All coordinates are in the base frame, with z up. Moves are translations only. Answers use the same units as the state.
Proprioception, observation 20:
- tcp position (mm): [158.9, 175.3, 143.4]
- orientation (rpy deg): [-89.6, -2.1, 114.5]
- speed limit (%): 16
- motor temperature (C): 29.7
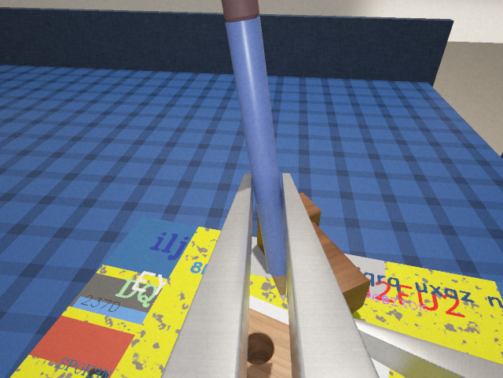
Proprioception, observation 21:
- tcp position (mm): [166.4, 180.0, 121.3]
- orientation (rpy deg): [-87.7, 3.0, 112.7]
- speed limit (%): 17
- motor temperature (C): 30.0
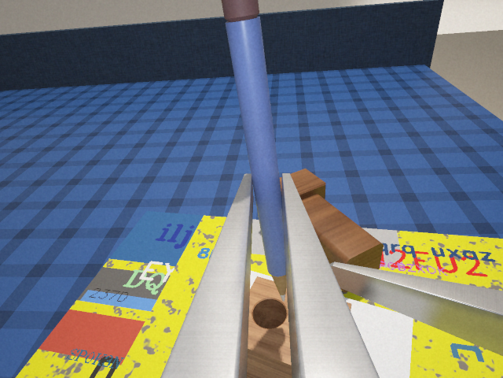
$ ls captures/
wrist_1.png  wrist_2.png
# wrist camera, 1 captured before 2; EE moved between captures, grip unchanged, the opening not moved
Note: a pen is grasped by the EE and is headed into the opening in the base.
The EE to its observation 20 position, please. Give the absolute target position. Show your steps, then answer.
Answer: Now at [166.4, 180.0, 121.3]
Move by [-7.5, -4.7, 22.1]
x: 166.4 - 7.5 = 158.9
y: 180.0 - 4.7 = 175.3
z: 121.3 + 22.1 = 143.4
So: [158.9, 175.3, 143.4]

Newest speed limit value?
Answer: 17%

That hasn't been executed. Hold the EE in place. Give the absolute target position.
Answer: [166.4, 180.0, 121.3]
